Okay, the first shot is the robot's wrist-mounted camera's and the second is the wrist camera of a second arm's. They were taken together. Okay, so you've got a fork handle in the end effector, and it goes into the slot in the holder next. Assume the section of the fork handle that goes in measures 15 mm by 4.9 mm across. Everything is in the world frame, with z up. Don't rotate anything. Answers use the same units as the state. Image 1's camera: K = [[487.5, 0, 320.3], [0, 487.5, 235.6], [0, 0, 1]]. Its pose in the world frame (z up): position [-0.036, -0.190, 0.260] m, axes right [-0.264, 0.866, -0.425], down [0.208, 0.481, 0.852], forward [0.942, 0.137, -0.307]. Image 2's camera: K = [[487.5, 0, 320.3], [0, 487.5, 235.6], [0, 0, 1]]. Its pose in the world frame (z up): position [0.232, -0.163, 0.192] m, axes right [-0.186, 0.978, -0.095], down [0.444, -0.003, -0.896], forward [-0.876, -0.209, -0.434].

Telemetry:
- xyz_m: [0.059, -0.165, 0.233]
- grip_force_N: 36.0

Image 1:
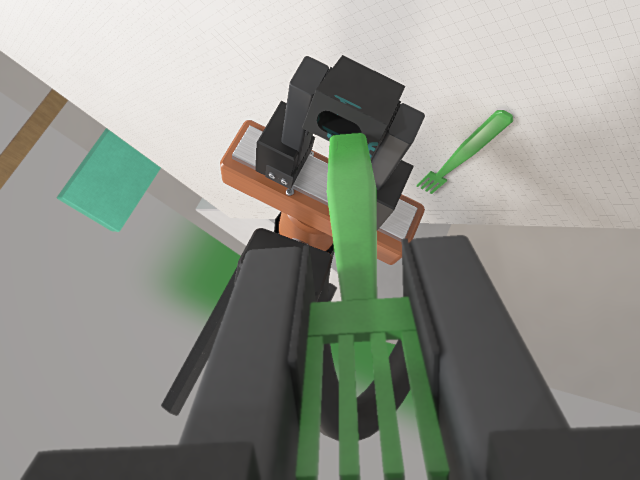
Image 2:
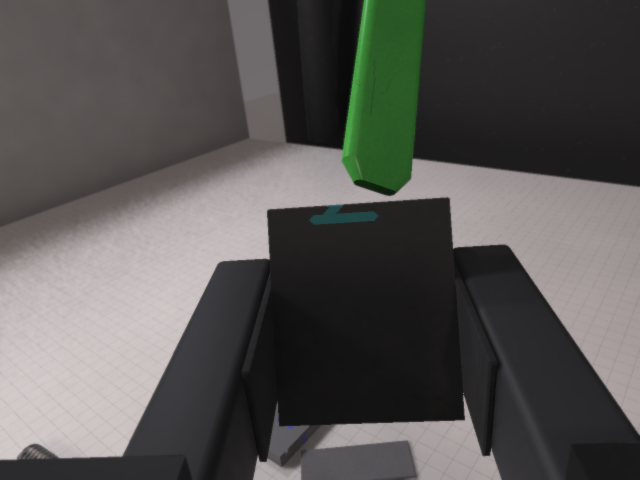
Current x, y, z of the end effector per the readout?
[0.059, -0.165, 0.233]
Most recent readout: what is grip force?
36.0 N
